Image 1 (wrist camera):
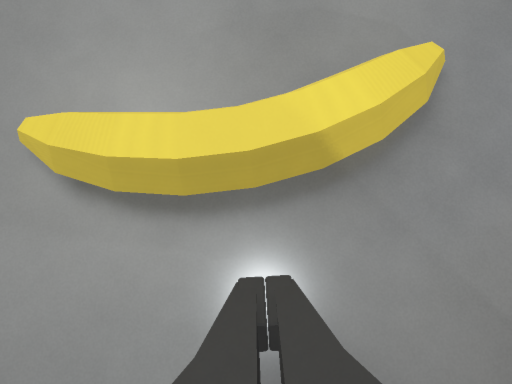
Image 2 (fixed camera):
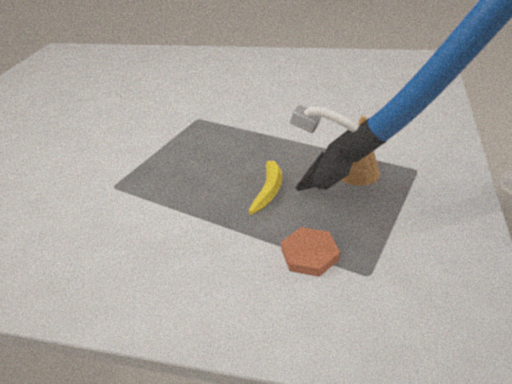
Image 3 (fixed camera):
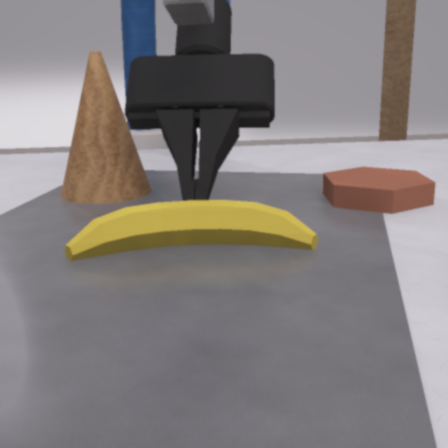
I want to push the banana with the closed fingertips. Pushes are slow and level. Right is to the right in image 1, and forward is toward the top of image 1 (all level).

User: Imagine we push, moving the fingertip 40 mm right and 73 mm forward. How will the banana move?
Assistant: It slides, and turns counterclockwise by about 20° (seen from above).

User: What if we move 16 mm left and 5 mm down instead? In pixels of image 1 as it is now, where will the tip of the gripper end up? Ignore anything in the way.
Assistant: (213, 289)

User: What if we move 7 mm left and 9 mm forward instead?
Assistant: (241, 257)

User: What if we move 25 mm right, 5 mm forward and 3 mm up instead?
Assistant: (353, 270)
